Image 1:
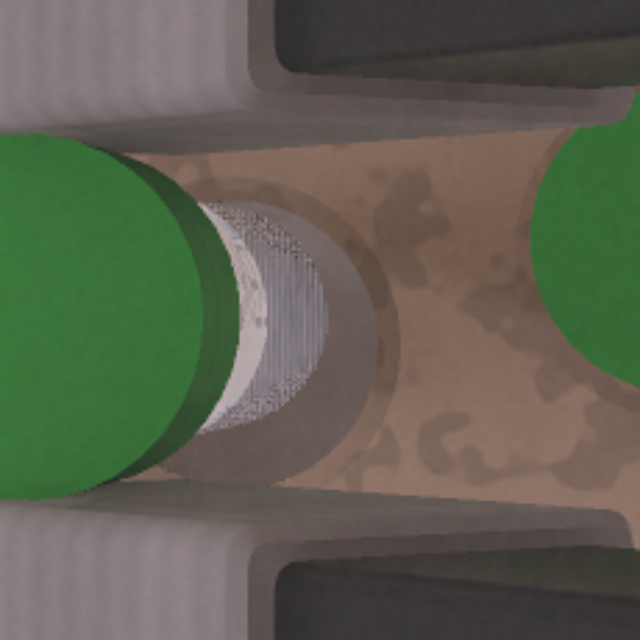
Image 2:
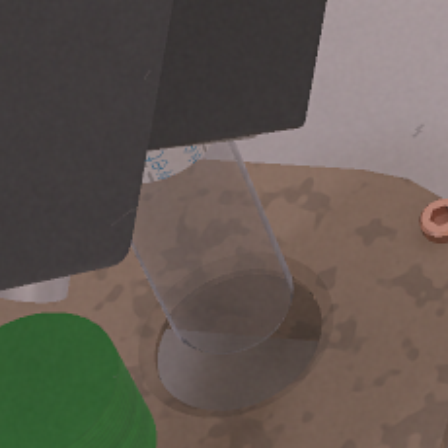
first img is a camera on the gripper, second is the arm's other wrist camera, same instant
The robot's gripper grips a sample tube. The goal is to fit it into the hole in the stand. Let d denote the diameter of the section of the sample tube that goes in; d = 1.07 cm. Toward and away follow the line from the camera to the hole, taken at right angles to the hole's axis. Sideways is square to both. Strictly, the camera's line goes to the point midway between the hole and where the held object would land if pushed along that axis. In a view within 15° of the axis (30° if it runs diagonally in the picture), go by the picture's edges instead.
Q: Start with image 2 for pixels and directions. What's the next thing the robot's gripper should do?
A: It's lined up and straight, so slide it straight in.
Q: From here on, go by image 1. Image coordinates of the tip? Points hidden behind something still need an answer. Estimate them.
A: [221, 317]
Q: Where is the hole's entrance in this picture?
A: [231, 345]
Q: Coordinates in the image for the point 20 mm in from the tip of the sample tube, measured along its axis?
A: [154, 317]
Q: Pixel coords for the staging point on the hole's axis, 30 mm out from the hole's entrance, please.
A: [128, 355]
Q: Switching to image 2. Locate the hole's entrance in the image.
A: [235, 332]
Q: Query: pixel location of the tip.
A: [234, 306]
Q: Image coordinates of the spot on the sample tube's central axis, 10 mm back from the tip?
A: [201, 234]
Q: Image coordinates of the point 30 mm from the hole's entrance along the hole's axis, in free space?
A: [129, 106]
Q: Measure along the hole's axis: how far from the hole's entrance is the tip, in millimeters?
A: 4.7 mm
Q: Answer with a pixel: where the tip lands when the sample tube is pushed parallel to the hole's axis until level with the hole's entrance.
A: [249, 338]
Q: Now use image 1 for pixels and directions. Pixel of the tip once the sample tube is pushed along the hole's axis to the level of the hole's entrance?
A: [235, 316]
